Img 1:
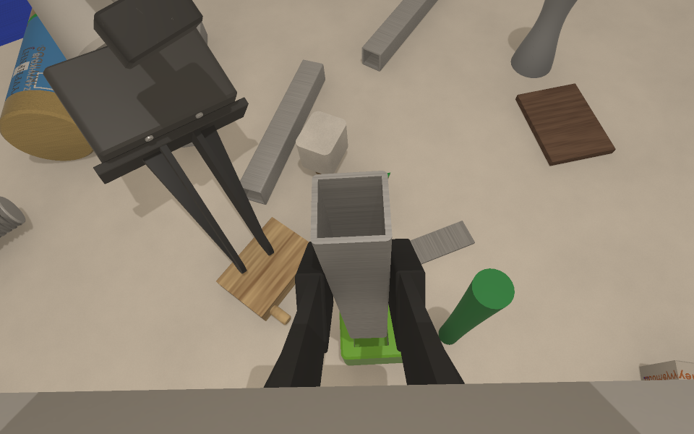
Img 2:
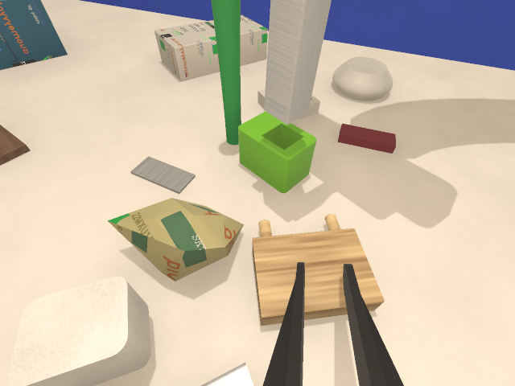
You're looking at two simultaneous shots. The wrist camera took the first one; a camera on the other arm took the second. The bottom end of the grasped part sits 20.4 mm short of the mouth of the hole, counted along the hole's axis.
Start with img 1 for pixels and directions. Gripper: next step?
Move the grasped part 0.15 cm right and 0.12 cm down in the image. Then slide it straight in.
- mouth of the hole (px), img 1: (370, 328)
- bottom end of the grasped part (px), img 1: (367, 319)
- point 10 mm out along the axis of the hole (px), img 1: (370, 325)
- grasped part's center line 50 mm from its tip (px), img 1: (363, 295)
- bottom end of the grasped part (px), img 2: (286, 110)
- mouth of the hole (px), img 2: (282, 136)
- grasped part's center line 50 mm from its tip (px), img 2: (298, 17)
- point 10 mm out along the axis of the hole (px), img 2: (284, 123)
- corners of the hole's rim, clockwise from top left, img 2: (261, 135), (281, 123), (304, 136), (284, 150)
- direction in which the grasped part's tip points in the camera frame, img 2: [-0.05, 0.64, 0.77]
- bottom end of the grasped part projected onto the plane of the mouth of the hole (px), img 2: (283, 137)
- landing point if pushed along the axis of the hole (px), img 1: (367, 326)
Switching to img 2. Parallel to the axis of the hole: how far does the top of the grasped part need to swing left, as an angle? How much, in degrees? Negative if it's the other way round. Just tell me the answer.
1.1
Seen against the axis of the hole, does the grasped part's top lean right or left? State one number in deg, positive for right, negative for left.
1.1
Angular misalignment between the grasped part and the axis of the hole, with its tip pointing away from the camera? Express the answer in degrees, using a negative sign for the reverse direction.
1.1
